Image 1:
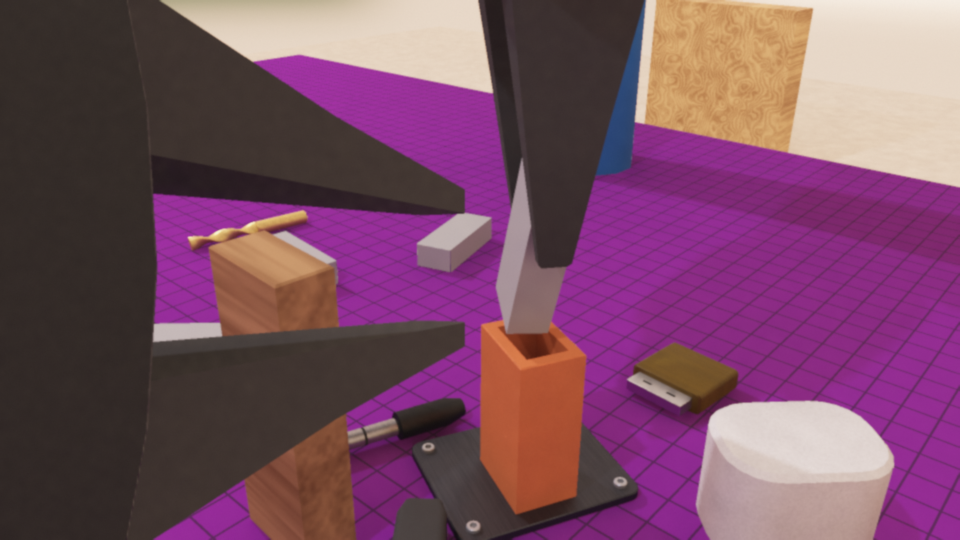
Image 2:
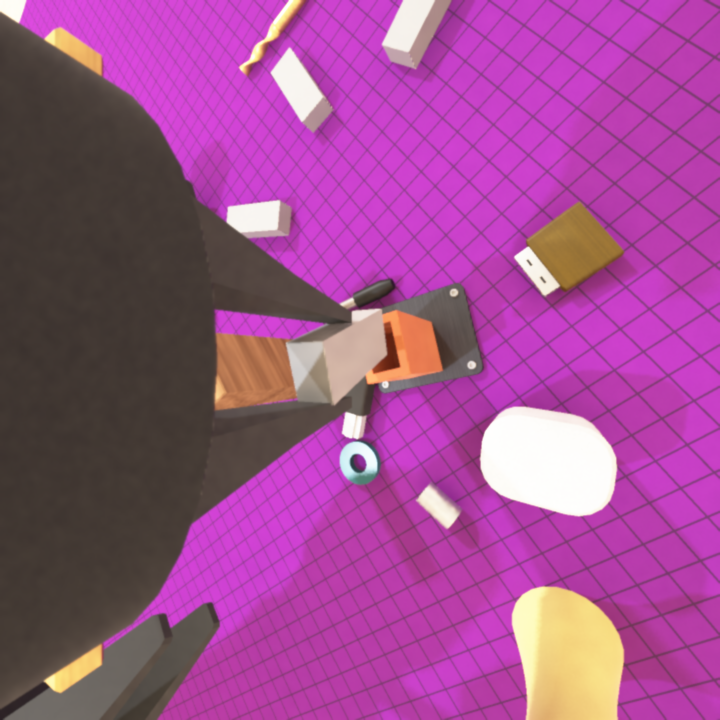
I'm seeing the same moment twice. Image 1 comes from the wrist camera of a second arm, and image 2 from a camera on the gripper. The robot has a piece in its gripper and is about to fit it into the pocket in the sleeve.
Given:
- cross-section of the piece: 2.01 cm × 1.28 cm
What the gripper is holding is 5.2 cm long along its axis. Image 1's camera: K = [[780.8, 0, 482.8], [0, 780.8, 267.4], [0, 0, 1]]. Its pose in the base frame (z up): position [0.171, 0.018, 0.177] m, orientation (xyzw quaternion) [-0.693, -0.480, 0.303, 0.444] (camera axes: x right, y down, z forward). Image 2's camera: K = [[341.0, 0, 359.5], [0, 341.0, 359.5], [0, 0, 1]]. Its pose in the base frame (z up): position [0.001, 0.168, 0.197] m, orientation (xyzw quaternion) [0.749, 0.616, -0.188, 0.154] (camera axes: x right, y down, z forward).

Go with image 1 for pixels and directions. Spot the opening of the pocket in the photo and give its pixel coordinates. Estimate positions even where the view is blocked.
[532, 338]
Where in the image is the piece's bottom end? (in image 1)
[521, 309]
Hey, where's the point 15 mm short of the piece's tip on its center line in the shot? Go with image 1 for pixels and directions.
[529, 274]
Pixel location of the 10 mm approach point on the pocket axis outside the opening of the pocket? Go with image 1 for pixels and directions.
[533, 309]
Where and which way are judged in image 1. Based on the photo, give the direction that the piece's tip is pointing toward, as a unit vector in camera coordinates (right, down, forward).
[-0.14, 0.73, 0.67]
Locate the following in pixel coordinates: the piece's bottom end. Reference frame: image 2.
[370, 332]
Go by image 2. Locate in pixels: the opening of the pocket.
[381, 347]
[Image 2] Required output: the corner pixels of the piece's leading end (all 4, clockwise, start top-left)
[354, 310], [381, 308], [387, 354], [360, 354]
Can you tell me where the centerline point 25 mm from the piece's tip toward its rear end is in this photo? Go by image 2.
[347, 348]
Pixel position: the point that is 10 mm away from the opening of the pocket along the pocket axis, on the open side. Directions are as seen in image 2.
[371, 347]
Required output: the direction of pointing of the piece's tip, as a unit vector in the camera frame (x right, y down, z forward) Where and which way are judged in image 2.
[0.38, -0.31, 0.87]
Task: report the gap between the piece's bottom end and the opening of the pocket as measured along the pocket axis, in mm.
6.6
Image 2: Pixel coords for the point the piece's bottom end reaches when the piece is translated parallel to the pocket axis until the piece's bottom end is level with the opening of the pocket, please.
[377, 333]
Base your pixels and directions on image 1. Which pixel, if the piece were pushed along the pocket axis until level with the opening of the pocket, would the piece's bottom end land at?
[520, 328]
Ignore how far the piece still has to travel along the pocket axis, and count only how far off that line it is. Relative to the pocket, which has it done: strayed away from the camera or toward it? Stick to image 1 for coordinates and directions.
away
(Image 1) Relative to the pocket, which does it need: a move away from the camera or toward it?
toward
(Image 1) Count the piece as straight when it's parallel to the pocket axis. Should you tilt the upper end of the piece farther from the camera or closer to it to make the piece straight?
farther
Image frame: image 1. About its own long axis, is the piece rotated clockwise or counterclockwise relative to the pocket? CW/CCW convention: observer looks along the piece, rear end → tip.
clockwise
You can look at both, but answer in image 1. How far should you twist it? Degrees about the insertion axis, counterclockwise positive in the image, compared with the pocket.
+13
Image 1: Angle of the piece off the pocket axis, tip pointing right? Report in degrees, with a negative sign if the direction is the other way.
-8
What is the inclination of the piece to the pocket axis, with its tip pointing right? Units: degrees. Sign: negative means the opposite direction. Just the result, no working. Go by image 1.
-8
